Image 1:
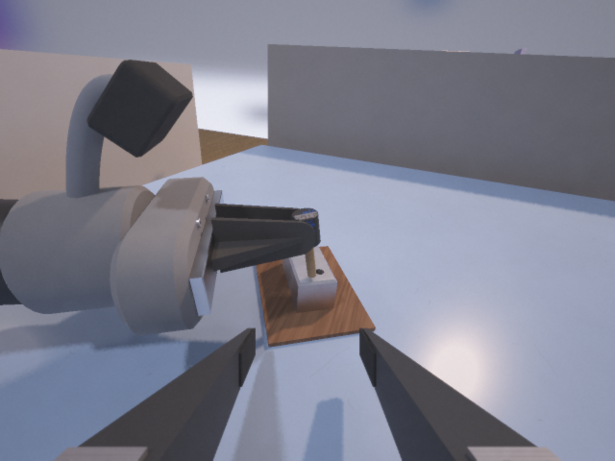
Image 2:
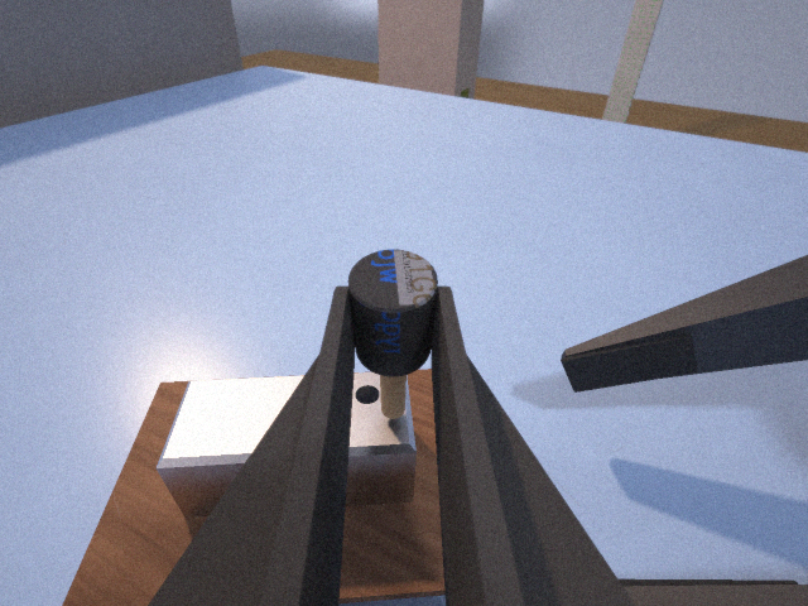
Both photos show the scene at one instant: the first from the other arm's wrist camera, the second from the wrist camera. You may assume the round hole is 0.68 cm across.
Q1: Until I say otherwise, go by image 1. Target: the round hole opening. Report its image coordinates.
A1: [319, 271]
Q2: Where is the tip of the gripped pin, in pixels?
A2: [312, 275]
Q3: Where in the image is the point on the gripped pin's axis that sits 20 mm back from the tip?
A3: [309, 251]
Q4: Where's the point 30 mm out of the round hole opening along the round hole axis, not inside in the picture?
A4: [323, 236]
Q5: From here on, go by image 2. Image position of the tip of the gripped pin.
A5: [393, 408]
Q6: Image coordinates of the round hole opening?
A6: [367, 394]
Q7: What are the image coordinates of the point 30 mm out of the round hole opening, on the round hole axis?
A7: [363, 311]
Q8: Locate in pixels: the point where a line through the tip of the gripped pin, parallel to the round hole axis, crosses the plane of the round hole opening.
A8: [393, 415]
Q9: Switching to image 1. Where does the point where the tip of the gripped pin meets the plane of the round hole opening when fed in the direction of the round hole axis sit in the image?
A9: [311, 278]
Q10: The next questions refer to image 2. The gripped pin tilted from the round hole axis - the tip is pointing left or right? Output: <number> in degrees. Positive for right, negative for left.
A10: 0.6
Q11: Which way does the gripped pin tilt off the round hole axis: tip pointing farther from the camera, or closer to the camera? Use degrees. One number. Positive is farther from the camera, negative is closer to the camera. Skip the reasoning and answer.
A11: 9.5
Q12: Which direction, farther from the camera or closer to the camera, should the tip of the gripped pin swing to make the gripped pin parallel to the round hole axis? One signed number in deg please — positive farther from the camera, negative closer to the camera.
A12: -9.5
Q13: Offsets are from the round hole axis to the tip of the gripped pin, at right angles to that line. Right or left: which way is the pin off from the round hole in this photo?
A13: It's off to the right.
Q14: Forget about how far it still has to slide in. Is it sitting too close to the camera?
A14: Yes
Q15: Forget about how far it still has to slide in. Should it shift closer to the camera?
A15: No
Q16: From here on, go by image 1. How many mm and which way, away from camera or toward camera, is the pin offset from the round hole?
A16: 9 mm toward the camera.
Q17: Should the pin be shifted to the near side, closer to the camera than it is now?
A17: No
